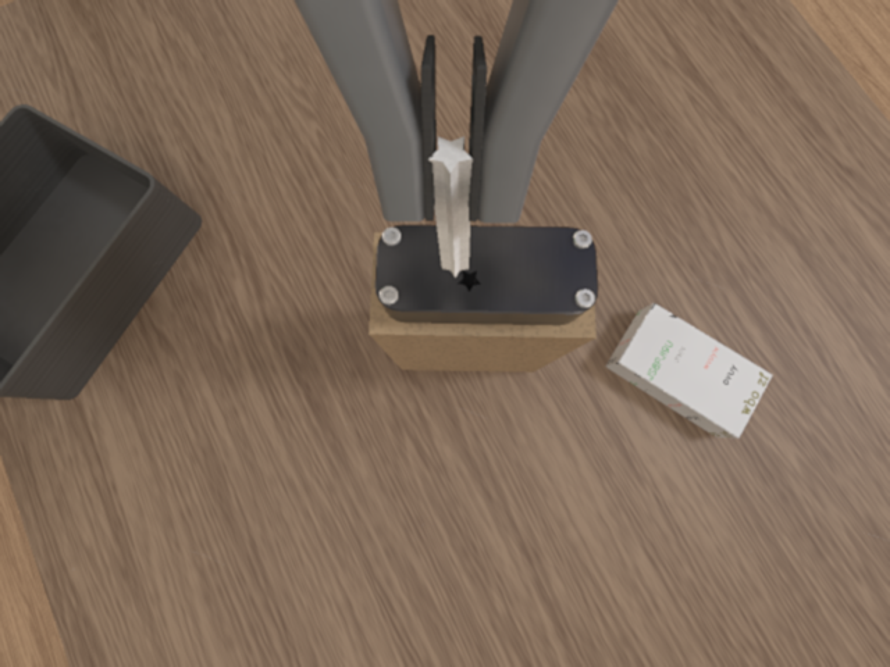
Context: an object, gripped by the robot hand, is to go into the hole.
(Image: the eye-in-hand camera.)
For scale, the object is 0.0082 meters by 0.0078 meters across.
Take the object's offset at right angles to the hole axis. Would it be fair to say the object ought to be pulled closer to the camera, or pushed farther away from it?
pushed

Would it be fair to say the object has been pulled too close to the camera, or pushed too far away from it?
pulled

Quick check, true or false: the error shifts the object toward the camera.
True

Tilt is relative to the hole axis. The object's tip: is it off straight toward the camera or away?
Toward, by 2°.

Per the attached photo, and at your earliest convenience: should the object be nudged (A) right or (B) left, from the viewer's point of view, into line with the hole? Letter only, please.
A

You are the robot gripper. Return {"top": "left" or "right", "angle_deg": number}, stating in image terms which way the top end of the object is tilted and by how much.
{"top": "left", "angle_deg": 2}
